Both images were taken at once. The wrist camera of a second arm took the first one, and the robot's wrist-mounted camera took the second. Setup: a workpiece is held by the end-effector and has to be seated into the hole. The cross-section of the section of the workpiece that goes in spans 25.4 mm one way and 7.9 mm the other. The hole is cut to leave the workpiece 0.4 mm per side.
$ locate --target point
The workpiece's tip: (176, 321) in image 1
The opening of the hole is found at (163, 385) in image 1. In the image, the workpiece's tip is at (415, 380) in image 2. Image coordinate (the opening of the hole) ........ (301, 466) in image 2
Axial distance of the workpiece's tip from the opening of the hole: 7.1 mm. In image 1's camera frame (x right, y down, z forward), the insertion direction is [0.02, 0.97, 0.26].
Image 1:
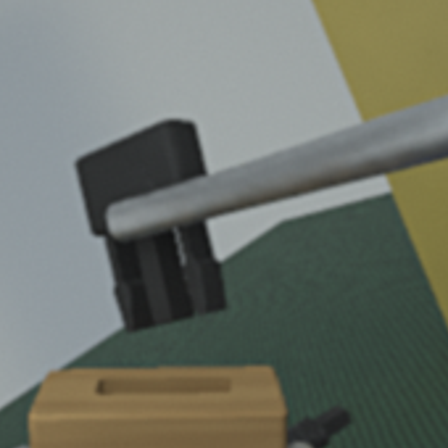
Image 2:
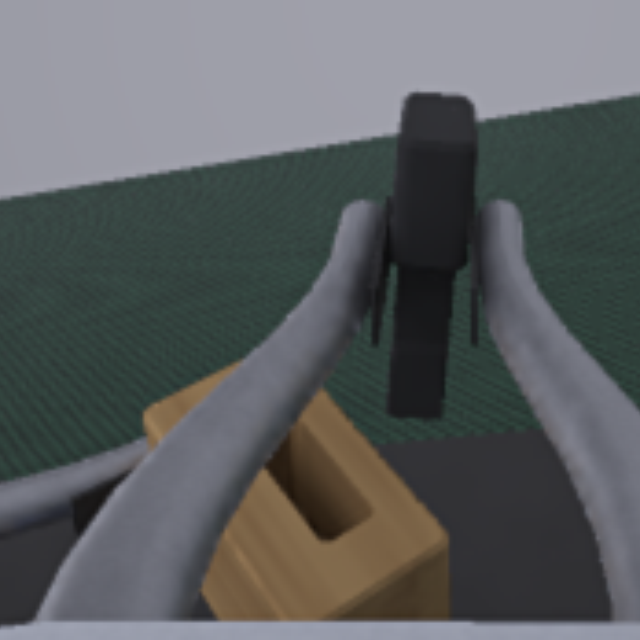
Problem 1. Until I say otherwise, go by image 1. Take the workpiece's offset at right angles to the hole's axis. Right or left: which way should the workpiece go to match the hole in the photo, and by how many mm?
Left, 2.7 mm
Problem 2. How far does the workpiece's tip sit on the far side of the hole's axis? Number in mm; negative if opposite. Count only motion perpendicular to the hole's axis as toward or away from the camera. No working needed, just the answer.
18.5
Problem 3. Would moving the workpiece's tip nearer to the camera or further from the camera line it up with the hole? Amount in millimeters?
nearer, 18.5 mm
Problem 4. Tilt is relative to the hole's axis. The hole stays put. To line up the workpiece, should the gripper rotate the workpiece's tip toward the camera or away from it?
Rotate the tip 17.4° away from the camera.
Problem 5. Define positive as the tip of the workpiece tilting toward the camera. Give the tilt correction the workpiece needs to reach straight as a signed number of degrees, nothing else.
-17.4
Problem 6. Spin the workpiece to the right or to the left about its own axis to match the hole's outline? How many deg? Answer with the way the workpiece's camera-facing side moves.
right, 37.3°
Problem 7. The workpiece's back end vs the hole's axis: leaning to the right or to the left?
left
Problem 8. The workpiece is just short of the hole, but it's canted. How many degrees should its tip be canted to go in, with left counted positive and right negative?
+12.3°
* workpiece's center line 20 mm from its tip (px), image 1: (154, 230)
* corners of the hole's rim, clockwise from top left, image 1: (98, 378), (230, 376), (232, 392), (94, 394)
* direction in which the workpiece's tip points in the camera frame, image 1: [0.23, 0.97, -0.04]
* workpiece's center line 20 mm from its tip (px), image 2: (427, 250)
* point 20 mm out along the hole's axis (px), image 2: (291, 364)
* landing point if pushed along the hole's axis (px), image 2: (416, 415)
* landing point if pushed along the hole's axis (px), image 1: (176, 353)
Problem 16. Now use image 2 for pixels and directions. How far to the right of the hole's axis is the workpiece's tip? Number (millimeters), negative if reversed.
17.2
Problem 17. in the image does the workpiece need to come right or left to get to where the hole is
left
